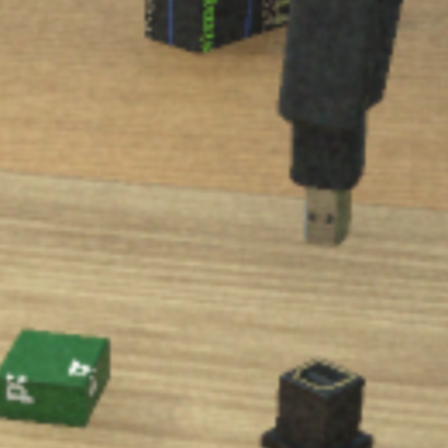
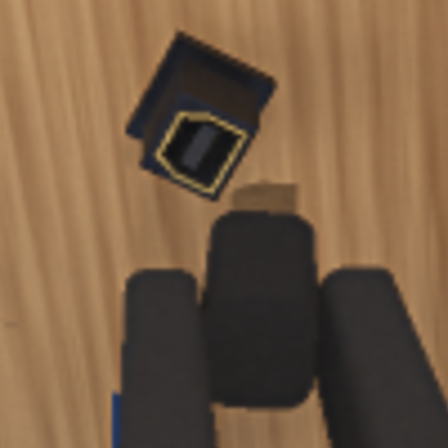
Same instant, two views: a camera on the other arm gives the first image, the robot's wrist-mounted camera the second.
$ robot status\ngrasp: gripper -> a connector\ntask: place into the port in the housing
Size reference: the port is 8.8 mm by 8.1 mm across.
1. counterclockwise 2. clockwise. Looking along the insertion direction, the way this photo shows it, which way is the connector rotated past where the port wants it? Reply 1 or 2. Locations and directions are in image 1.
1

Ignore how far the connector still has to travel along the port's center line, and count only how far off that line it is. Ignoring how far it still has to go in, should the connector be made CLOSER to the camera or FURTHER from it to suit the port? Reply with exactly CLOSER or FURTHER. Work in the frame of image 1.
CLOSER

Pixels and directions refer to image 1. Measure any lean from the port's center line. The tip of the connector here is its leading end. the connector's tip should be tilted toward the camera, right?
yes

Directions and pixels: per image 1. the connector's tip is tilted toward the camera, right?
no

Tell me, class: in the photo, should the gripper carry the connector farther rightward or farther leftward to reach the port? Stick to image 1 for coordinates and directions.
It should carry it farther rightward.
